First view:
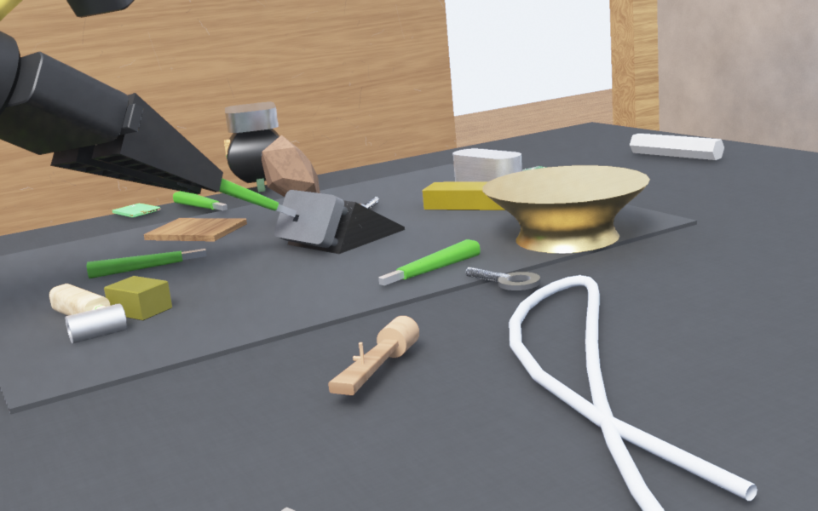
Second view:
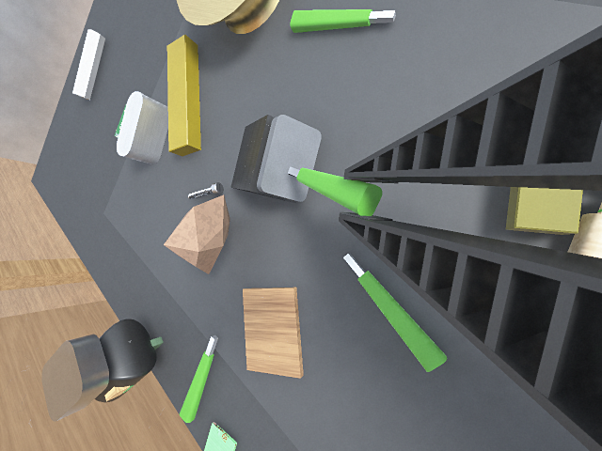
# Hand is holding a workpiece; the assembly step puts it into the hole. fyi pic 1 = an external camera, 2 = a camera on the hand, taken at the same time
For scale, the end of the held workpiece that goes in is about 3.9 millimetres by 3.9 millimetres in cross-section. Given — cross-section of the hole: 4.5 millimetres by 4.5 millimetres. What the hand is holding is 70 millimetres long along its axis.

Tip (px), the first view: (294, 213)
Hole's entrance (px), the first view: (296, 218)
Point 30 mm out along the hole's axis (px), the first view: (260, 201)
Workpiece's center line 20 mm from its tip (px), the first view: (267, 203)
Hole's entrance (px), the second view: (292, 172)
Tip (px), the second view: (291, 171)
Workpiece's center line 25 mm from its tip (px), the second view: (311, 178)
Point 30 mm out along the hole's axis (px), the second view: (319, 171)
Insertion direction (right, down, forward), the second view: [-0.48, -0.17, 0.86]
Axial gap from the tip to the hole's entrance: 2.5 mm
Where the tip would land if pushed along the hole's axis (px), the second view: (289, 171)
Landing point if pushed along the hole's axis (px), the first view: (297, 215)

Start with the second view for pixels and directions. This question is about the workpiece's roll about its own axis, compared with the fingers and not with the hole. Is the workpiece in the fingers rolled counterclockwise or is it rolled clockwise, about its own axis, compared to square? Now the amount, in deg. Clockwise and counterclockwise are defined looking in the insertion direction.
Can't tell exactly from this view: probably between 33 degrees clockwise and 6 degrees counterclockwise. A closer look or another angle would help.

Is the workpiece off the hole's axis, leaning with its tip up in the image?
Yes

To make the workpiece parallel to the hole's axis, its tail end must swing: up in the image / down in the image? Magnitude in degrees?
10 degrees up

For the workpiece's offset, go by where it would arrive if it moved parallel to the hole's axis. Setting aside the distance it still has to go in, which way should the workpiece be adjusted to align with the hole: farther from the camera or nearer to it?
Farther

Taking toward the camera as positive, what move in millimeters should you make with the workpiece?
-1.9 mm

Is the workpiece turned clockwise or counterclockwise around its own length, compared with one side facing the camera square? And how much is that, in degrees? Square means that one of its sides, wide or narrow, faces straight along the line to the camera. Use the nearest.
Hard to tell from this view: probably between 29 degrees clockwise and 11 degrees counterclockwise. A closer look or another angle would help.

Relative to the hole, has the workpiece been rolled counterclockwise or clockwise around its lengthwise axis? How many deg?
Hard to tell from this view: somewhere between 10 degrees clockwise and 29 degrees counterclockwise. A closer look or another angle would help.

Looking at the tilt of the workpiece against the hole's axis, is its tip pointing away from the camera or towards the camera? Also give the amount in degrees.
2 degrees away

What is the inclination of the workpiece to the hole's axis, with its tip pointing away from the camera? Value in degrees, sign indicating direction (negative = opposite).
2

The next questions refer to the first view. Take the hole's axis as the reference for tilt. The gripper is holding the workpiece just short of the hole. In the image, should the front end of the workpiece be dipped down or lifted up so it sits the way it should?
down
